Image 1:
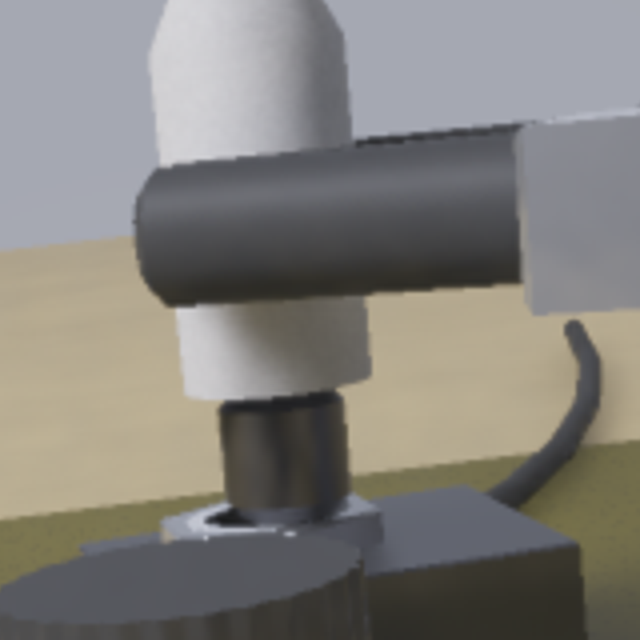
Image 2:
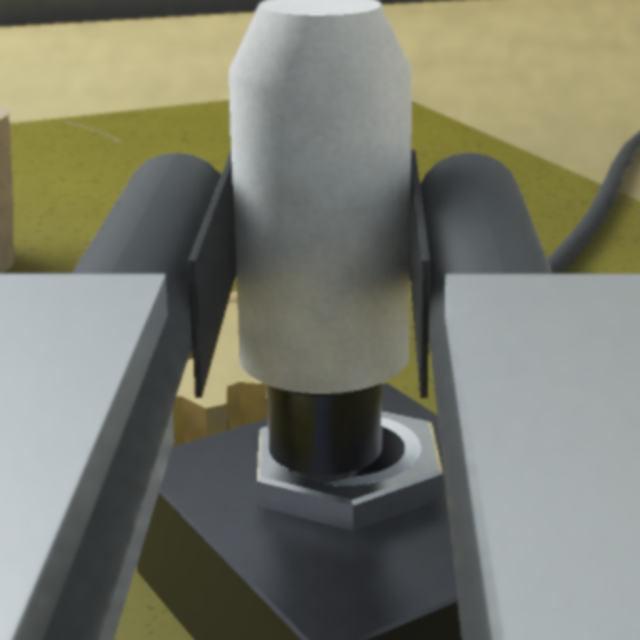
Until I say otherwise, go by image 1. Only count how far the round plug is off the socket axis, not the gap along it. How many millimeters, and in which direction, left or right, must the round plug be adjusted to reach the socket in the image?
2 mm, left
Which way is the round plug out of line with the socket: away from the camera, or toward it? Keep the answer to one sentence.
It is out of line toward the camera.
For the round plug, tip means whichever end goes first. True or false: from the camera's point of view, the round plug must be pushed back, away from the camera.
True
